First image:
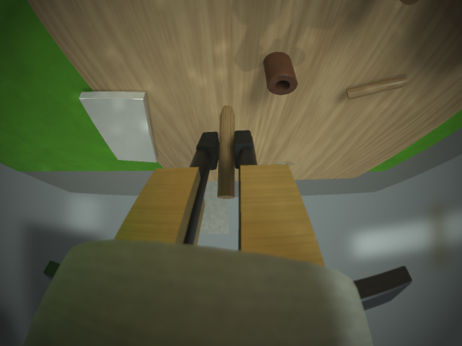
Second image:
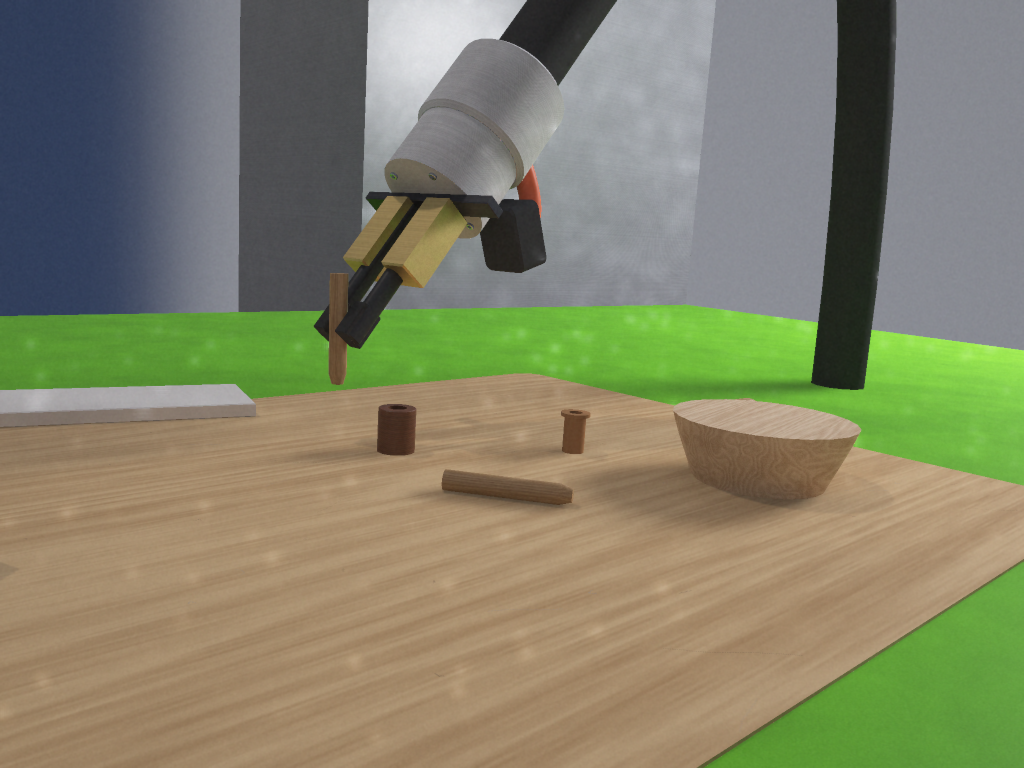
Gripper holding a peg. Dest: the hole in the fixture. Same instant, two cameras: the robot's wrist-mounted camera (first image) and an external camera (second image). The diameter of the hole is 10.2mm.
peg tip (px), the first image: (227, 107)
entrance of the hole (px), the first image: (282, 85)
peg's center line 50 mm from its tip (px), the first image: (226, 179)
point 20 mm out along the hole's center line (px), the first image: (287, 109)
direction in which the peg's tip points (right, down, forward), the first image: [0.01, -0.95, 0.30]
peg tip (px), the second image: (337, 383)
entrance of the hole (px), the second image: (397, 407)
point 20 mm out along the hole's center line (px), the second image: (398, 371)
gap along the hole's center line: 8.0 mm
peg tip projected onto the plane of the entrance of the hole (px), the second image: (336, 397)
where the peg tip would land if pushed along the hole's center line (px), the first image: (227, 99)
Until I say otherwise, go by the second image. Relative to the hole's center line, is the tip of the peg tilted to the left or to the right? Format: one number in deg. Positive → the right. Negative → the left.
0.6
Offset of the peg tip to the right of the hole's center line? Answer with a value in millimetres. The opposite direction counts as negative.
-32.9
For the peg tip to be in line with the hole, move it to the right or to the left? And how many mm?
right, 32.9 mm
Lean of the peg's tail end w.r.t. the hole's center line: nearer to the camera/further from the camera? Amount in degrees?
further, 1.0 degrees
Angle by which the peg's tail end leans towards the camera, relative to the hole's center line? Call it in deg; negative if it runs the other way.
-1.0
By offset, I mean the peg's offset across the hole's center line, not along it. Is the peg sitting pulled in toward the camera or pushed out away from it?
Pushed out away from the camera, 21.1 mm.
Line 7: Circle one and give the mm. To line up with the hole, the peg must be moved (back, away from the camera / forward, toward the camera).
Forward, toward the camera, 21.1 mm
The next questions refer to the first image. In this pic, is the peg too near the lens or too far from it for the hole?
Too far
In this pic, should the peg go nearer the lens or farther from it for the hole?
Nearer
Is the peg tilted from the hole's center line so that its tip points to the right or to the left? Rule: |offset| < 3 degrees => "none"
none
